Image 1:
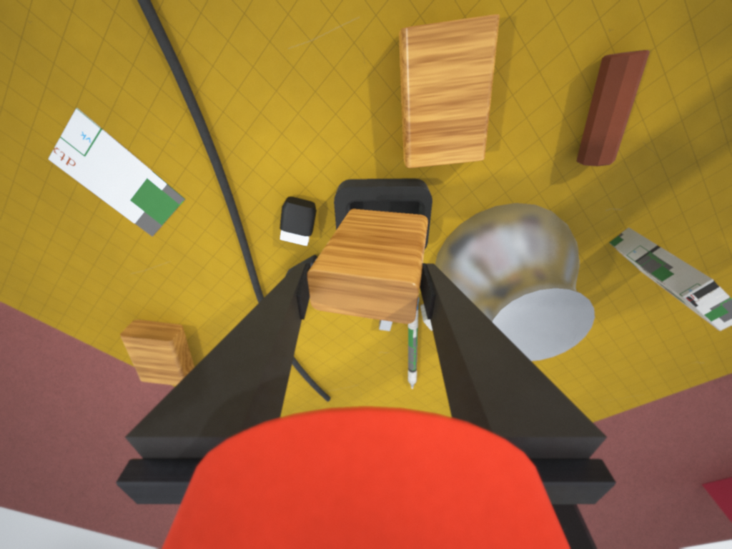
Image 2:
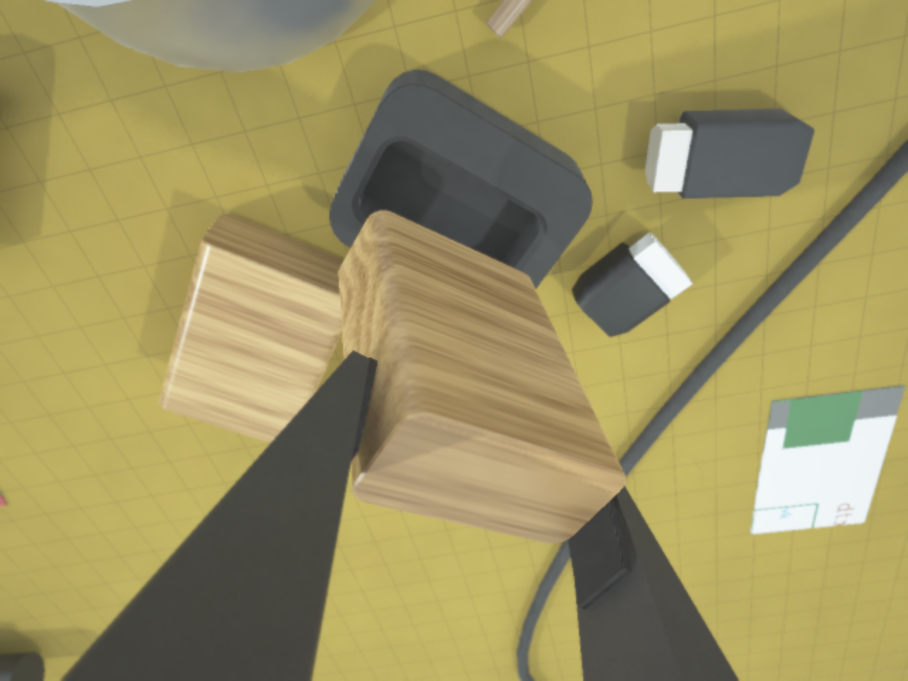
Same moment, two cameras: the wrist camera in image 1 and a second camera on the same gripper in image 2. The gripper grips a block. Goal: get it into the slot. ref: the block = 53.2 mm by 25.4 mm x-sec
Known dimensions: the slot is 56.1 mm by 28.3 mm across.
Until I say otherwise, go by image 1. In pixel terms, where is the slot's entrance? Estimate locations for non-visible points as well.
(384, 219)
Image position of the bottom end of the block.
(386, 229)
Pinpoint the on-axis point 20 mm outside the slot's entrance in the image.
(385, 231)
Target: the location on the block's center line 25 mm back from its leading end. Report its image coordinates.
(379, 247)
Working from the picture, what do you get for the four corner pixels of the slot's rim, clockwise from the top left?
(347, 202), (423, 201), (419, 236), (349, 236)
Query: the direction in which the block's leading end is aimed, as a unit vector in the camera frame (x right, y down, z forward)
[0.22, -0.56, 0.80]
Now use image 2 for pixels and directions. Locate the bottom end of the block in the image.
(438, 278)
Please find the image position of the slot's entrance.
(450, 218)
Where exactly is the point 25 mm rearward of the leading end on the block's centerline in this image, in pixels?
(453, 332)
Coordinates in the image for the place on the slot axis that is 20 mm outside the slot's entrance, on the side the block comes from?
(450, 245)
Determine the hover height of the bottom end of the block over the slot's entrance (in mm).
30.3 mm
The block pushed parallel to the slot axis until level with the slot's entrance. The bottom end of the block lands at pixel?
(439, 234)
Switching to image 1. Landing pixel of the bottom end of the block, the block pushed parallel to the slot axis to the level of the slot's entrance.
(385, 212)
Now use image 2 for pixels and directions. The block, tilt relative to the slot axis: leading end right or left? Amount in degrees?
left, 10°
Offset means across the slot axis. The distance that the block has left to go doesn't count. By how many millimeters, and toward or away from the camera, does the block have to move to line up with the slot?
5.4 mm toward the camera.
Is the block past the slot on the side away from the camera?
Yes
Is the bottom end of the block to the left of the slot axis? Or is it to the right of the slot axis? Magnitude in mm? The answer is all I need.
left, 3.5 mm
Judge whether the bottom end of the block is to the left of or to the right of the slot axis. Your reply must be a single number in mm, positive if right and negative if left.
-3.5
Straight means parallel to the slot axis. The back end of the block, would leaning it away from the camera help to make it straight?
No
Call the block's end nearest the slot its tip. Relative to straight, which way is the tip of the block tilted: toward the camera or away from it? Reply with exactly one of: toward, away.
toward
